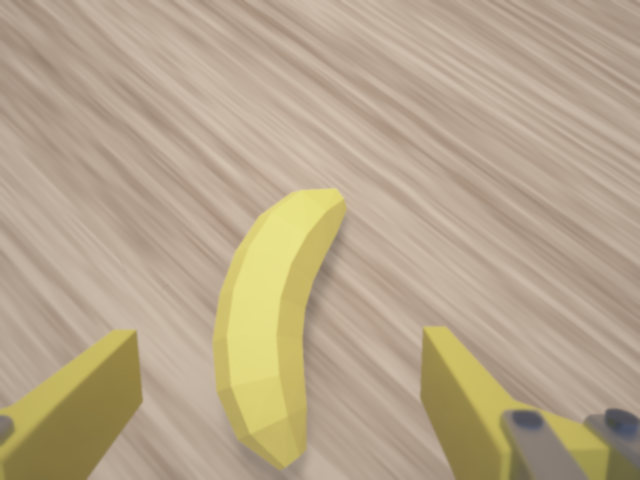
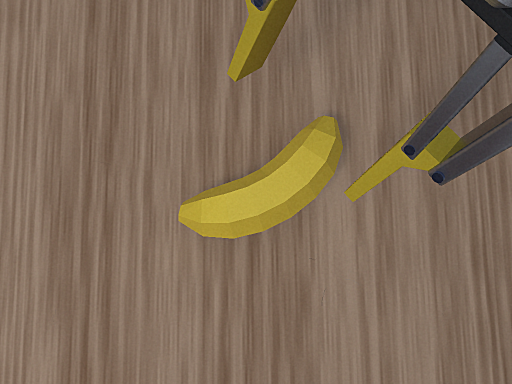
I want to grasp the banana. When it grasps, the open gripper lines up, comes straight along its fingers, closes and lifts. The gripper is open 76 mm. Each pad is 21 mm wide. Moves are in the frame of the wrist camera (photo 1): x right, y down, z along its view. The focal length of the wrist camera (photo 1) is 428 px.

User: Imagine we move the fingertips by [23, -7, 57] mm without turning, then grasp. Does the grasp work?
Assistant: No

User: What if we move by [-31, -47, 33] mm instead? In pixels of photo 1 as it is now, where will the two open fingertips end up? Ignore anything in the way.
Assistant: [90, 201] and [310, 200]

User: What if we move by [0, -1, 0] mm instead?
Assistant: [140, 362] and [421, 359]

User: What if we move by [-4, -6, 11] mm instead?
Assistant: [141, 335] and [397, 332]

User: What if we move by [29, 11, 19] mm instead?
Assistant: [256, 385] and [498, 382]

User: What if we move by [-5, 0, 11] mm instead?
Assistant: [137, 355] and [394, 352]

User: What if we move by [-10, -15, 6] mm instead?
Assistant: [113, 308] and [379, 306]

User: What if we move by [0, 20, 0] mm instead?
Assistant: [140, 441] and [421, 438]
